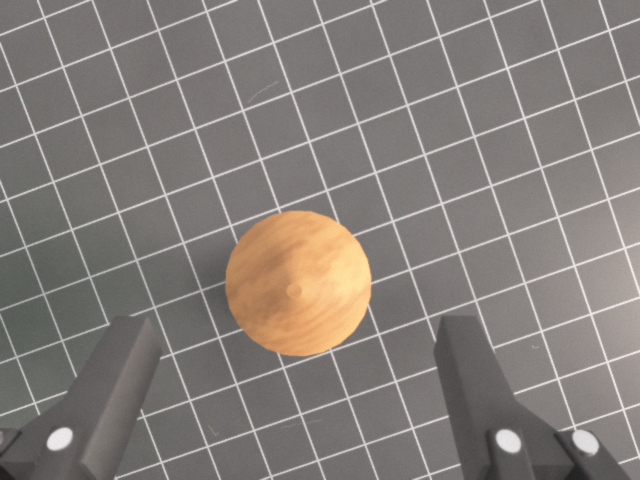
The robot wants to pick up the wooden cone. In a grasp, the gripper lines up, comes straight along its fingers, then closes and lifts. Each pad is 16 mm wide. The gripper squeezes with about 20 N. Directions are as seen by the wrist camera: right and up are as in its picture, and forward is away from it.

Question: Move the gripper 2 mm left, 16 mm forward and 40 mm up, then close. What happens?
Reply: The fingers miss it, and close on air.

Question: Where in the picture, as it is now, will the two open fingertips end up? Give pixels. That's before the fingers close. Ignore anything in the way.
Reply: (168, 201) and (415, 198)

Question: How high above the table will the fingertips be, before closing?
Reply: 25 mm

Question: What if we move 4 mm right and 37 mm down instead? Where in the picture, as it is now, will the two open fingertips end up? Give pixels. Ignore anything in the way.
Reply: (169, 463) and (450, 465)

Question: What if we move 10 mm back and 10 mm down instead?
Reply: (141, 380) and (446, 381)
